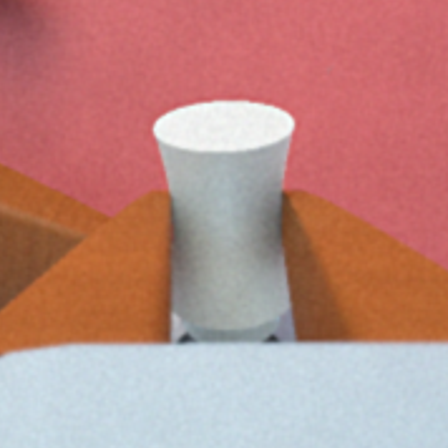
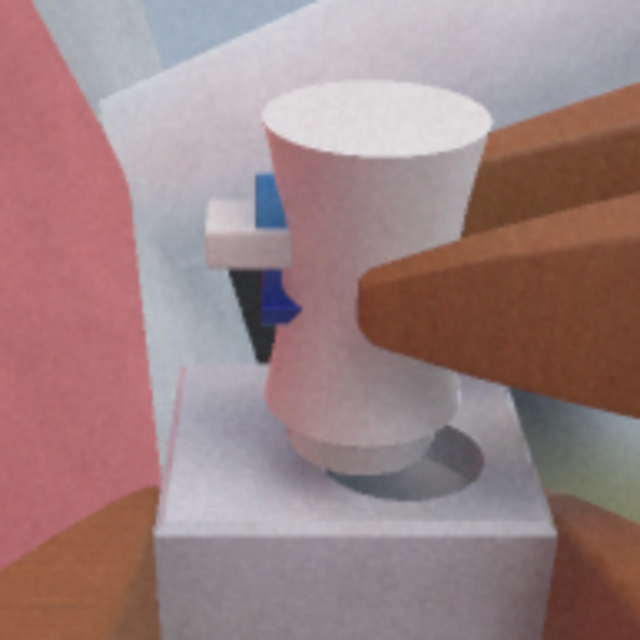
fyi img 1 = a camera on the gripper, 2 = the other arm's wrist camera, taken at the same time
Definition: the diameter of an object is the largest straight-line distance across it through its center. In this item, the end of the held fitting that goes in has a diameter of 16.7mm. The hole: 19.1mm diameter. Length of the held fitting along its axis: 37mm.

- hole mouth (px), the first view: (229, 352)
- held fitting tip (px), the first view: (230, 322)
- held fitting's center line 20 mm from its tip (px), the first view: (227, 220)
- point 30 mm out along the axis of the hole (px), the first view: (233, 192)
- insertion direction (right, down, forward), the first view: [0.00, 0.90, 0.43]
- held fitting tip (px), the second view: (359, 435)
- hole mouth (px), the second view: (401, 455)
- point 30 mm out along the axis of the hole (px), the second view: (417, 204)
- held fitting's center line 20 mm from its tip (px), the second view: (368, 275)
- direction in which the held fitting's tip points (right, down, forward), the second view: [-0.01, 0.80, 0.60]
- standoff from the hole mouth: 2.8 mm
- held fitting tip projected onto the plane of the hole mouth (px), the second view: (358, 456)
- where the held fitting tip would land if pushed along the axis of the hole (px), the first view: (230, 336)
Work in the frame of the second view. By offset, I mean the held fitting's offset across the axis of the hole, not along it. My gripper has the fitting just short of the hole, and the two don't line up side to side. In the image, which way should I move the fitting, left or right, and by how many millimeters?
Right, 4.9 mm
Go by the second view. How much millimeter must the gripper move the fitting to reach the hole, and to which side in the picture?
4.9 mm to the right
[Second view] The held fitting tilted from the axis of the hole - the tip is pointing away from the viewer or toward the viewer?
away
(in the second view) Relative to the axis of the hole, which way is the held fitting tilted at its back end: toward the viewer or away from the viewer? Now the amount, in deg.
3° toward
